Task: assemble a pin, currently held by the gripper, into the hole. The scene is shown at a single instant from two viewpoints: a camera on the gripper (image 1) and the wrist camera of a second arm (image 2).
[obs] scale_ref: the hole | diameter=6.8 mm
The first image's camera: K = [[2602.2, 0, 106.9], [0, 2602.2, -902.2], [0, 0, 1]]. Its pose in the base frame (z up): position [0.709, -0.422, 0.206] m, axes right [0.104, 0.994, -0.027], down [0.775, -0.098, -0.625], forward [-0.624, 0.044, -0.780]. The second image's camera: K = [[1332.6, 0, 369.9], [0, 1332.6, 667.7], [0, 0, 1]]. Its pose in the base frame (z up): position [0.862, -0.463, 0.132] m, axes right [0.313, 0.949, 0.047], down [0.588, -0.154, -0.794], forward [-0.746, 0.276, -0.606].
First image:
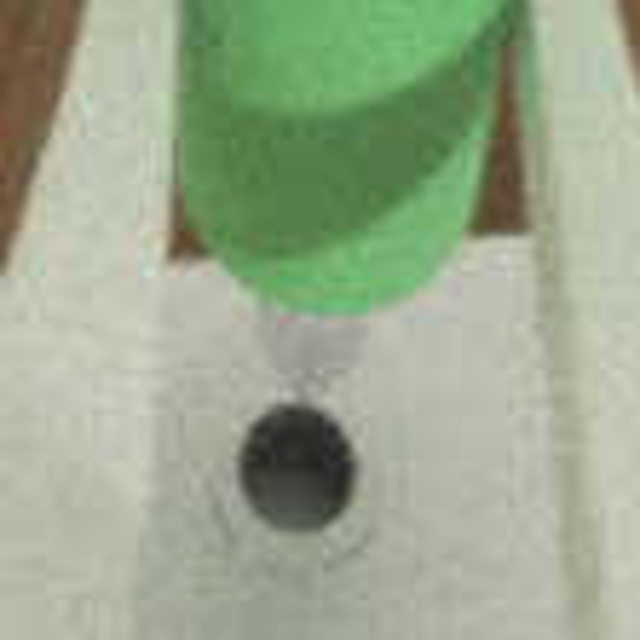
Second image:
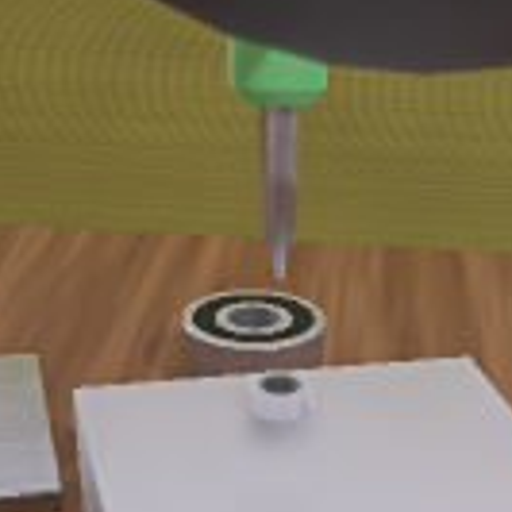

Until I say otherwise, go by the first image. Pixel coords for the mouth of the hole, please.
[297, 467]
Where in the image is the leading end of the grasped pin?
[304, 398]
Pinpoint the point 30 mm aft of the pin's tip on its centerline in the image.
[331, 125]
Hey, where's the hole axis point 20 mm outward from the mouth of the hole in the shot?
[308, 384]
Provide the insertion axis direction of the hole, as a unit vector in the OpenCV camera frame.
[0.03, 0.62, 0.78]
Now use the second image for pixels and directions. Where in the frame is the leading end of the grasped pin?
[279, 279]
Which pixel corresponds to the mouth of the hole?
[279, 384]
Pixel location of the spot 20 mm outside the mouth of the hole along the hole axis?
[280, 258]
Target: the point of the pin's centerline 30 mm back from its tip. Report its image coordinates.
[278, 56]
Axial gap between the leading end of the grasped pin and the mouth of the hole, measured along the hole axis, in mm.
16.9 mm
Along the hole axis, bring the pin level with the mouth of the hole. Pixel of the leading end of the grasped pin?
[278, 384]
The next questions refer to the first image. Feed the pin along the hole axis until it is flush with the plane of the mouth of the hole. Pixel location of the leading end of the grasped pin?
[294, 467]
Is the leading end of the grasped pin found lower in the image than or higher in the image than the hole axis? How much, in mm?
0.0 mm
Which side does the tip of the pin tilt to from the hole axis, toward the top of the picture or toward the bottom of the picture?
Down
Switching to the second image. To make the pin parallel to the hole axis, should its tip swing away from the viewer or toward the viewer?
Away
